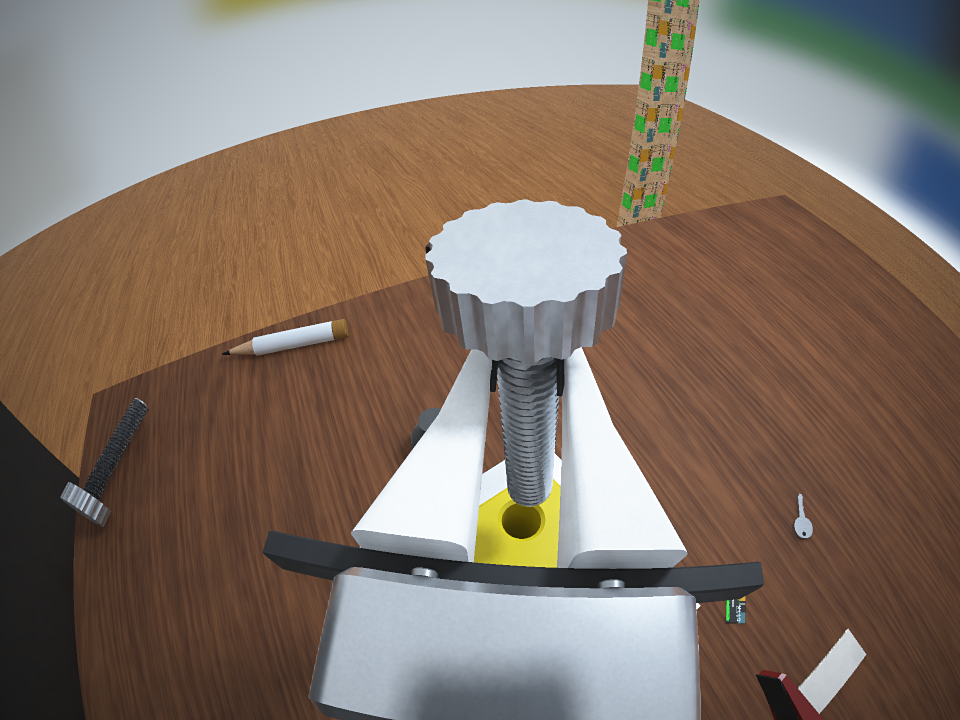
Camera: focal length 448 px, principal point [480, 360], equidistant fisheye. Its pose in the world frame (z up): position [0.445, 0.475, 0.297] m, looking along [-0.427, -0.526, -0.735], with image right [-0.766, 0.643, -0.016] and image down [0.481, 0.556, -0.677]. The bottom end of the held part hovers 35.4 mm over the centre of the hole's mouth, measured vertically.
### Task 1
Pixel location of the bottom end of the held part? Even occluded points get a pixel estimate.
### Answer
[529, 487]

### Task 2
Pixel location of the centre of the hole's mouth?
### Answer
[521, 519]

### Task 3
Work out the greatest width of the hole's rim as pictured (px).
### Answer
40 px

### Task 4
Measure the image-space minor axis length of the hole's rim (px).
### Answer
36 px

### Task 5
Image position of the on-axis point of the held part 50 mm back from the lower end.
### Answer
[529, 421]

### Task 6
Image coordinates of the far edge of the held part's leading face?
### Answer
[532, 470]

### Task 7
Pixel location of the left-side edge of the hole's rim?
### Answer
[502, 515]

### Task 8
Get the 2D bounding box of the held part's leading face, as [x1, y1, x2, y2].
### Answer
[509, 470, 549, 506]

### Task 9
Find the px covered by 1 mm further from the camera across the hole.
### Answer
1.8

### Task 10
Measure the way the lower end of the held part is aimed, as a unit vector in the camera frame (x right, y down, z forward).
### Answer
[0.09, 0.69, 0.72]

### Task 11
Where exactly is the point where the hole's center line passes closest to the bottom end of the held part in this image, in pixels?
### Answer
[526, 488]

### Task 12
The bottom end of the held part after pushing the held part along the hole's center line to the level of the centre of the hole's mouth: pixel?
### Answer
[524, 518]

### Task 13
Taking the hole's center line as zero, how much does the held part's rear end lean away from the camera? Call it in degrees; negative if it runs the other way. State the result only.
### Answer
+0.5

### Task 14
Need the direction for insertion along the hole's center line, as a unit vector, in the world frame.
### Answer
[0.00, 0.00, -1.00]

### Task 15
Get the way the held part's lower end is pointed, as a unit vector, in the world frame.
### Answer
[-0.04, 0.07, -1.00]

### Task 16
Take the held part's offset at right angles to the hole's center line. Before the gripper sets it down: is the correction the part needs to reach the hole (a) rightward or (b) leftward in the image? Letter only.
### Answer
b

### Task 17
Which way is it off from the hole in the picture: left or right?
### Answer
Right

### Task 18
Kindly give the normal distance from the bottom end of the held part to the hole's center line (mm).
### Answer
1.3 mm
